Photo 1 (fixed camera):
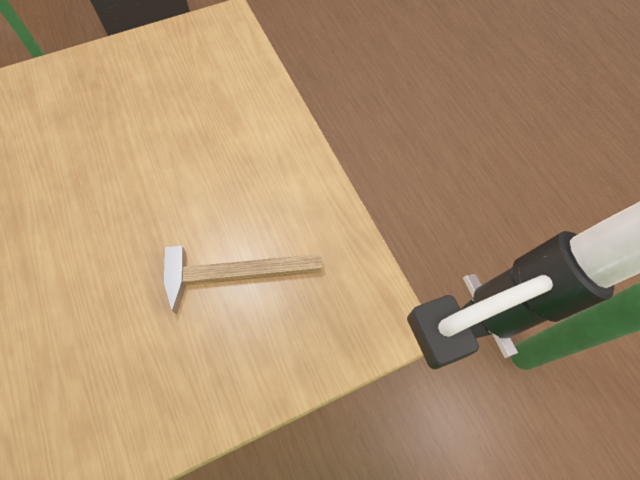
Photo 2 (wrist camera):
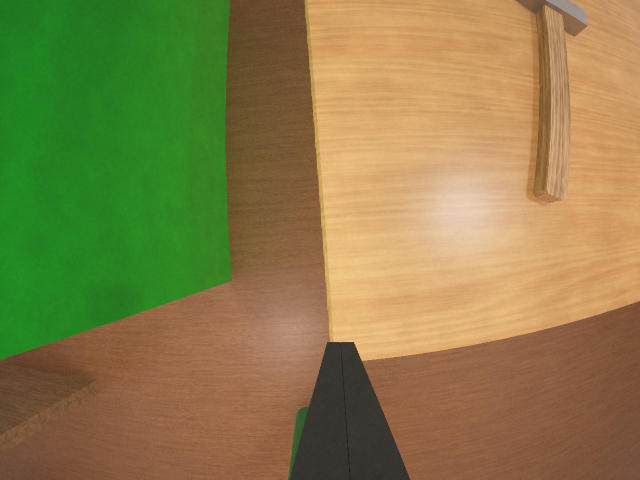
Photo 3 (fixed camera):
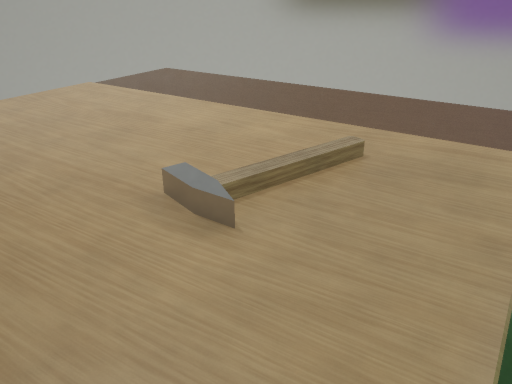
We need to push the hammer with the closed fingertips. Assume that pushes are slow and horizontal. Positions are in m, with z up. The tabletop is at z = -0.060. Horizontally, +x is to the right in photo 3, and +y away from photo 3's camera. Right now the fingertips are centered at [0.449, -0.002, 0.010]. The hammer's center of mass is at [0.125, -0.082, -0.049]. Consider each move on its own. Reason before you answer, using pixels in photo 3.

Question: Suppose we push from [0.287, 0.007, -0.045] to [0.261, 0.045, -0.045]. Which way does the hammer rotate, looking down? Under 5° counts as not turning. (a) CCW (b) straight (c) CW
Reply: Center of mass: [209, 187]
Path: [376, 147] to [344, 136]
Looking along the push, its line passes 0.184 m right of the center of mass.
Pushing on the right turns it counterclockwise.
Answer: a

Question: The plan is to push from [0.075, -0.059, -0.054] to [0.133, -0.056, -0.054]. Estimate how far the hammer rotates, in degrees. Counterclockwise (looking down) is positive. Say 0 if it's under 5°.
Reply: Center of mass: [209, 187]
Path: [156, 181] to [222, 180]
Looking along the push, its line passes 0.026 m left of the center of mass.
Pushing on the left turns it clockwise.
Answer: -24

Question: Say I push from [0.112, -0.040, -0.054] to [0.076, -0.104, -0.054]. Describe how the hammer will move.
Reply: Center of mass: [209, 187]
Path: [200, 173] to [146, 204]
Looking along the push, its line passes 0.032 m right of the center of mass.
Pushing on the right turns it counterclockwise.
Answer: It slides, and turns counterclockwise by about 60° (seen from above).

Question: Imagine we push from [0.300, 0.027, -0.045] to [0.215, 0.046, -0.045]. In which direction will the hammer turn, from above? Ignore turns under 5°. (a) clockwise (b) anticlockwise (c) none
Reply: Center of mass: [209, 187]
Path: [385, 141] to [302, 135]
Looking along the push, its line passes 0.146 m right of the center of mass.
Pushing on the right turns it counterclockwise.
Answer: b
